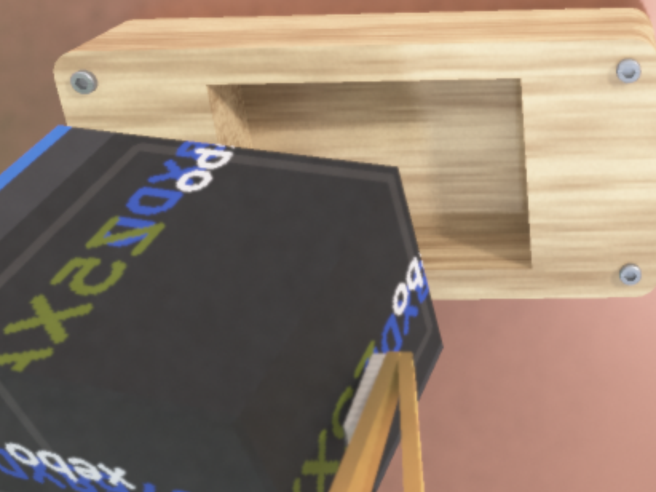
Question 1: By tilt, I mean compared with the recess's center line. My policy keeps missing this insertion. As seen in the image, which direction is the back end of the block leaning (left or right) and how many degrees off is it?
Left, 13 degrees
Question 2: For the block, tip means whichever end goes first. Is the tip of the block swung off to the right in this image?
Yes.
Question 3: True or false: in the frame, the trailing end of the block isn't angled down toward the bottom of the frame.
False
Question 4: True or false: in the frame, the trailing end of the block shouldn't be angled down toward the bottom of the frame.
True
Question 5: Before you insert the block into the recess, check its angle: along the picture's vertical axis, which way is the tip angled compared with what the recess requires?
Up
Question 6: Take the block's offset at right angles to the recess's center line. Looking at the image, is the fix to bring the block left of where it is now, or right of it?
The fix is to bring it right.
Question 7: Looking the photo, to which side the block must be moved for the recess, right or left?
Right
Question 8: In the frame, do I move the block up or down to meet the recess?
down
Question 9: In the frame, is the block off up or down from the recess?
up
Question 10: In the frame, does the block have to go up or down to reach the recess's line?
It has to go down in the frame.
